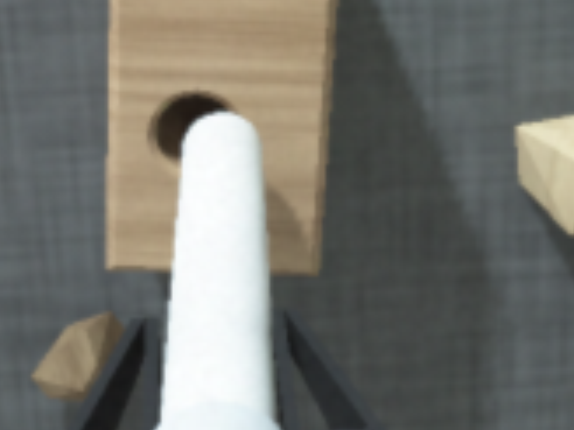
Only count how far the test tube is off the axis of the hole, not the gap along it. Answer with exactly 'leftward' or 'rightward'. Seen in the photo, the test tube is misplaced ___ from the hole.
rightward

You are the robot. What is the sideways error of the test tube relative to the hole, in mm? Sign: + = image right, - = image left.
+4 mm

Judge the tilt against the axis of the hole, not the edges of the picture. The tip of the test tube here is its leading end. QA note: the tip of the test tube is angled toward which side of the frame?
Right
